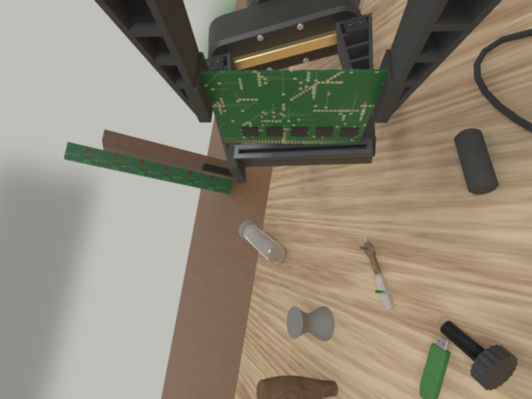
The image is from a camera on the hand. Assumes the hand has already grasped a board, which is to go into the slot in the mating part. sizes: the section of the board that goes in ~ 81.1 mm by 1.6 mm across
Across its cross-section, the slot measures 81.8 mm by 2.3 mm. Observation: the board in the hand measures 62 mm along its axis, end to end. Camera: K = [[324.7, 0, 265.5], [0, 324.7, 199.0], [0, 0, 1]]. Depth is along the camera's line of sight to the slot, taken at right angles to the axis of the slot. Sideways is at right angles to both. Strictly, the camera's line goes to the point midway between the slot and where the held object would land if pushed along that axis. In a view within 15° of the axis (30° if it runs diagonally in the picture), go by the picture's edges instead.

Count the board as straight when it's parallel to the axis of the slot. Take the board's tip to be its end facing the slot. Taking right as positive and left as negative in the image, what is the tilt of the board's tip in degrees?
-16°

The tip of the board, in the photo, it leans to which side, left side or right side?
left

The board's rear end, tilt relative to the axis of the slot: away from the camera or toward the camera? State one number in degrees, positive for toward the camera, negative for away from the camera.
-3

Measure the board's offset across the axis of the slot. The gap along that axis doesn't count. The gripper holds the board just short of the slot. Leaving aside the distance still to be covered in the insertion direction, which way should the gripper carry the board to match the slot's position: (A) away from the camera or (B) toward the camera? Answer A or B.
B

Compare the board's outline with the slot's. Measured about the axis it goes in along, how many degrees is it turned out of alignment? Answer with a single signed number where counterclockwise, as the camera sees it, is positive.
+2 degrees

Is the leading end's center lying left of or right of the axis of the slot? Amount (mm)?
Left, 2.3 mm

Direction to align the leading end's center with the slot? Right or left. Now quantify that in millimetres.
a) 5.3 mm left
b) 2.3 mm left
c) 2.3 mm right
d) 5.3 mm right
c
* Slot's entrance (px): [299, 148]
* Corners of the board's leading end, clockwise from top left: [228, 141], [355, 141], [355, 144], [228, 143]
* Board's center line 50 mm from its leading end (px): [292, 88]
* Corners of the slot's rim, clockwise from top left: [240, 149], [363, 144], [363, 147], [240, 153]
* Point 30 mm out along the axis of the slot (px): [289, 132]
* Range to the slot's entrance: 21.1 cm
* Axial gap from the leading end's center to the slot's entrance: 10.1 mm
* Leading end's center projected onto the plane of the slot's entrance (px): [294, 147]
